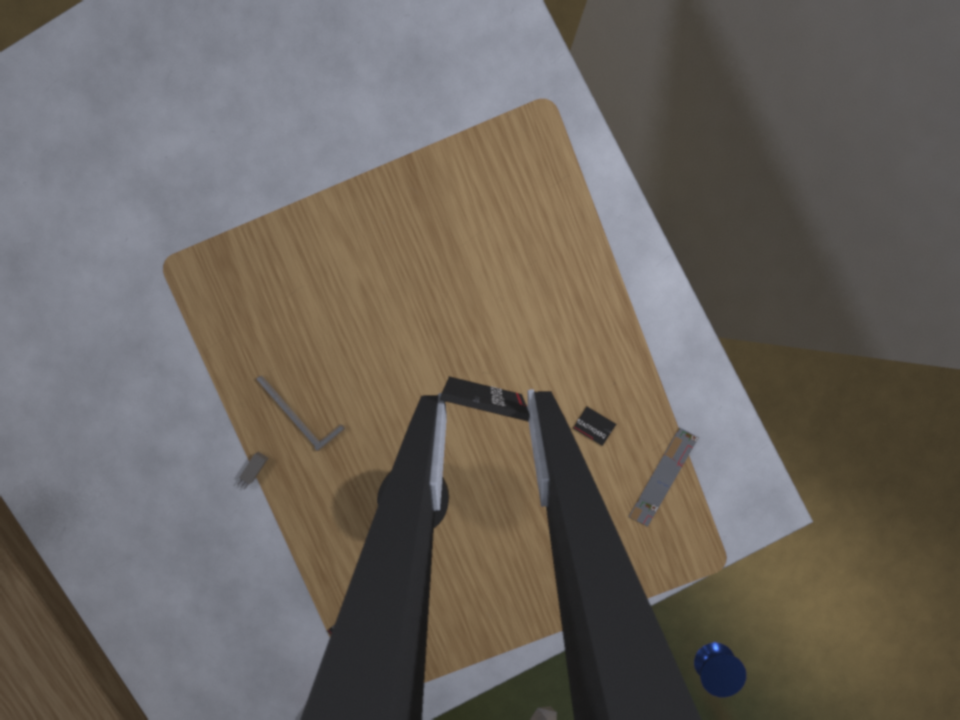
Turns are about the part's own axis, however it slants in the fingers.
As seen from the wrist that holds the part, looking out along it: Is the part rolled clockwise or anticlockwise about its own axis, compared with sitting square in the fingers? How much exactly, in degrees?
clockwise, 15.9 deg
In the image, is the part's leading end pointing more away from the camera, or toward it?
away
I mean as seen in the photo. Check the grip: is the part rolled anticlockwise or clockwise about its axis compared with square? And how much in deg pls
clockwise, 15.9 deg
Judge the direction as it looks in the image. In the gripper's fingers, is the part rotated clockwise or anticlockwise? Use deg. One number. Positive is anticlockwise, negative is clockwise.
-15.9
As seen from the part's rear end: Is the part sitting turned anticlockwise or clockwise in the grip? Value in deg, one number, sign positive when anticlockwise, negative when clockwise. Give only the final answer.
-15.9
